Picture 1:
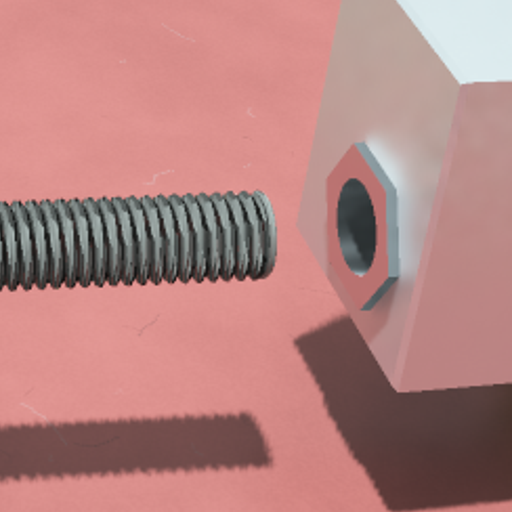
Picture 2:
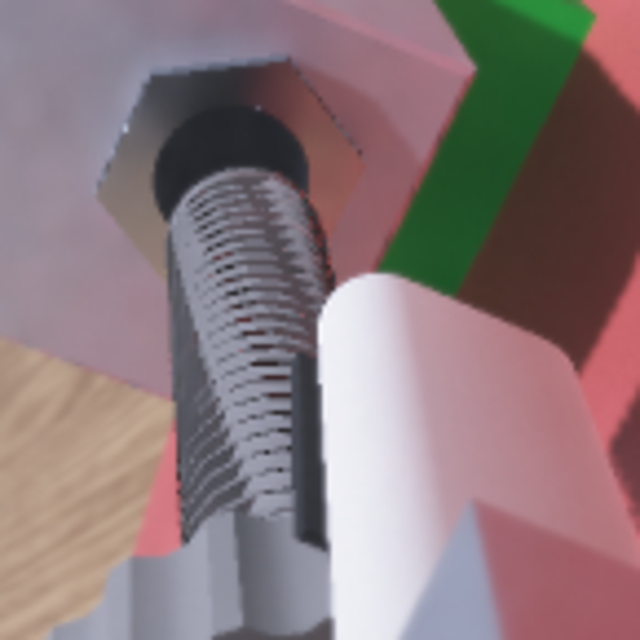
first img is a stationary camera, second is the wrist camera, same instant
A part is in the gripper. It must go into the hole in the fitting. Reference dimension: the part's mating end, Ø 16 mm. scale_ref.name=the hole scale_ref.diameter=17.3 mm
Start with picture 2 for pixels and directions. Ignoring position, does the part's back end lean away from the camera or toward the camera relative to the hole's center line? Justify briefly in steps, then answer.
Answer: If it were straight, the part would be seen about 23° from end-on
It's seen about 26° from end-on
Its back end leans 26 - 23 = 3° away from the camera, so its leading end points toward the camera
Answer: Away
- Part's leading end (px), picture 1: [264, 234]
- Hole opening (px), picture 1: [356, 226]
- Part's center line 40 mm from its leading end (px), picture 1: [43, 244]
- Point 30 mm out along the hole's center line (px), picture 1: [198, 236]
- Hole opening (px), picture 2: [231, 180]
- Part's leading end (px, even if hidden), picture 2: [244, 237]
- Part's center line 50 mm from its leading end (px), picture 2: [283, 529]
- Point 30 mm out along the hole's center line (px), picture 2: [250, 292]
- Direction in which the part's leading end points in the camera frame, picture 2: [-0.07, -0.31, 0.95]
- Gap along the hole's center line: 18.0 mm
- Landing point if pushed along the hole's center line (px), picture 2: [233, 174]
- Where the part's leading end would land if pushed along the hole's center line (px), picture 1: [358, 228]
